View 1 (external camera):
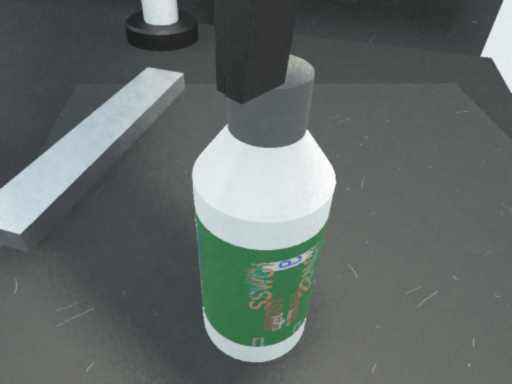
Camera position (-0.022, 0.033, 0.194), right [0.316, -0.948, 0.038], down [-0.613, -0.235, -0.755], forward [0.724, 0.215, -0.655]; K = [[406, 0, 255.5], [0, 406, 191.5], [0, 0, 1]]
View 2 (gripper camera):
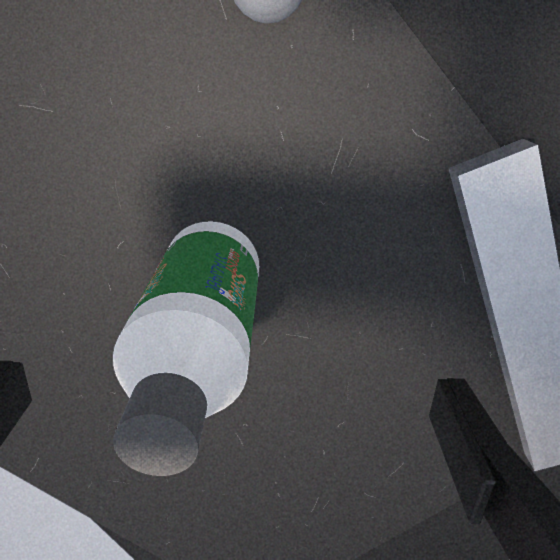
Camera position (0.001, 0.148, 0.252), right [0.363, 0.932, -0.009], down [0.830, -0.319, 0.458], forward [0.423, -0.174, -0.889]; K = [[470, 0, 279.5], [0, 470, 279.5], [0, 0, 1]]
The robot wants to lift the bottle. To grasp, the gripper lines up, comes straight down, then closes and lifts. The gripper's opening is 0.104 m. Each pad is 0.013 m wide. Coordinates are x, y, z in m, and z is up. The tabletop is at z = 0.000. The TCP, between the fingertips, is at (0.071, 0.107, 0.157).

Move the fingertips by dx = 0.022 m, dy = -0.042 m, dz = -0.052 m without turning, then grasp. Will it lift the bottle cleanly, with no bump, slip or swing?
Yes.

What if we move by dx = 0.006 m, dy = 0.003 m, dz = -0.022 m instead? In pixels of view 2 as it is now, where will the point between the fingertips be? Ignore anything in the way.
(256, 352)

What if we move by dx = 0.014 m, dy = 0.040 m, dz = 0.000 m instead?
(397, 384)
